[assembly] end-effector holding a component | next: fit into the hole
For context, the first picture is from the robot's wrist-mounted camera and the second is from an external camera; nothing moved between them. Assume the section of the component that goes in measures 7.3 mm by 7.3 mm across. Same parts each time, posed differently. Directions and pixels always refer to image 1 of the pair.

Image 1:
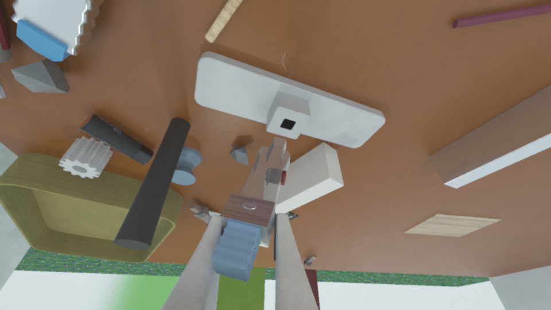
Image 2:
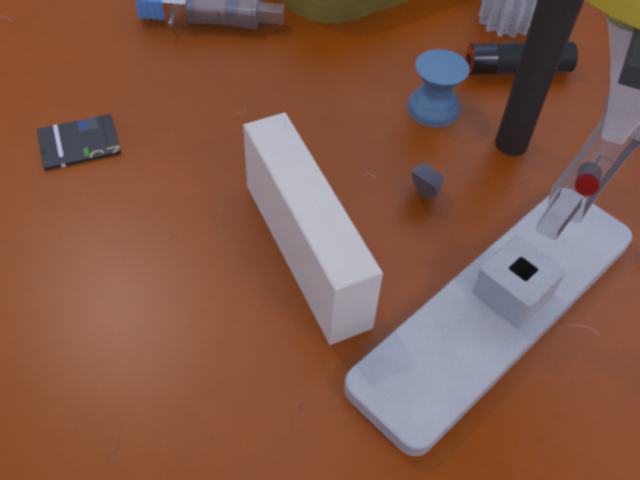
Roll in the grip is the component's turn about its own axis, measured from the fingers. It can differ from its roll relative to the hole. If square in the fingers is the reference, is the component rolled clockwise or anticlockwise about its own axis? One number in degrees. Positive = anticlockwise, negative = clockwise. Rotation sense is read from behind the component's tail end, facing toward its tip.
-1
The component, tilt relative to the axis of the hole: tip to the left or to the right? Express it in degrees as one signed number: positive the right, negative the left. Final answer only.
13
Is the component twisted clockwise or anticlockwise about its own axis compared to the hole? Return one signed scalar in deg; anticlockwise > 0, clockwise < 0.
22
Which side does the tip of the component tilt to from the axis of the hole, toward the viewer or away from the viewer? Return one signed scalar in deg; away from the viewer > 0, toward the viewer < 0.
11
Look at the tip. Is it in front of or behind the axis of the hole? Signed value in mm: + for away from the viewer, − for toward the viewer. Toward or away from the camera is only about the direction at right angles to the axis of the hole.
-2
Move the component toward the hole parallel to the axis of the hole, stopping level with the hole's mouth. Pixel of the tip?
(279, 122)
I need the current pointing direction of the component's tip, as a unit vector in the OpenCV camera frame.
[0.25, -0.63, 0.74]

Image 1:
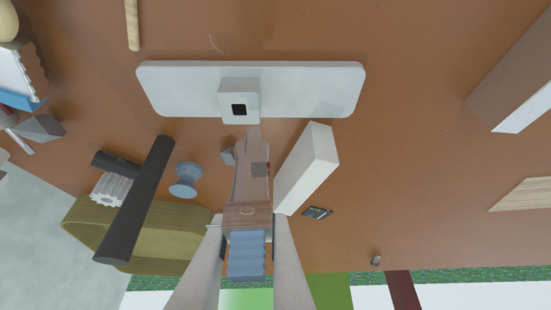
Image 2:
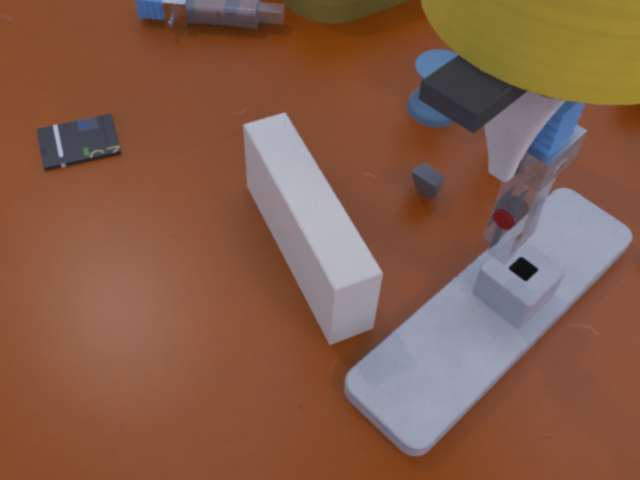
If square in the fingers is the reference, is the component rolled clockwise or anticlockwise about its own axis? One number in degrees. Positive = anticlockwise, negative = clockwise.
0
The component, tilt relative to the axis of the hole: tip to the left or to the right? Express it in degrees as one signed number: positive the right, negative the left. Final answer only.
-3
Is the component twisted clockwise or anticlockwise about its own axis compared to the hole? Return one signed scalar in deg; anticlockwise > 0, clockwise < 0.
1
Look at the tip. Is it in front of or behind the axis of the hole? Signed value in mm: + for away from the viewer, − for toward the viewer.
4
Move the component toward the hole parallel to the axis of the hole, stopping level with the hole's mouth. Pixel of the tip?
(254, 118)
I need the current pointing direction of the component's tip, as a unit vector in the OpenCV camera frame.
[-0.03, -0.77, 0.64]
